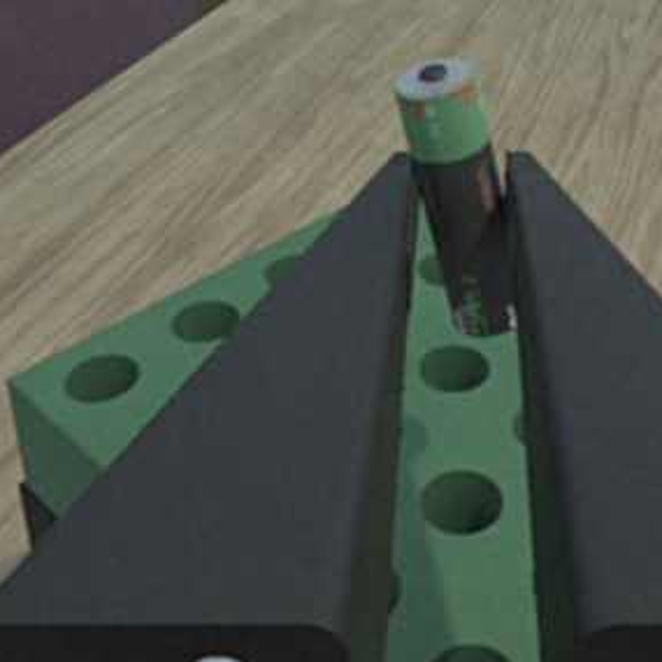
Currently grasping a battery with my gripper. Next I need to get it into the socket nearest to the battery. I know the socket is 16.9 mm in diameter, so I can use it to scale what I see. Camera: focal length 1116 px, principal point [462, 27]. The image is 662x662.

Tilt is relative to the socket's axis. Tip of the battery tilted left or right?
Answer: Right
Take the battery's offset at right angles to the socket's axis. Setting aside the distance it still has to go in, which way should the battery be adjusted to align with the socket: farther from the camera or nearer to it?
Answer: Nearer
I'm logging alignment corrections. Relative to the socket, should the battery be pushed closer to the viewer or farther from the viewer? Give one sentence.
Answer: It should be pushed closer to the viewer.
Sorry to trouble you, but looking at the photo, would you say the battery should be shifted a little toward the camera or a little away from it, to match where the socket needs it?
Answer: toward
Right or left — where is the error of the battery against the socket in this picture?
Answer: Right
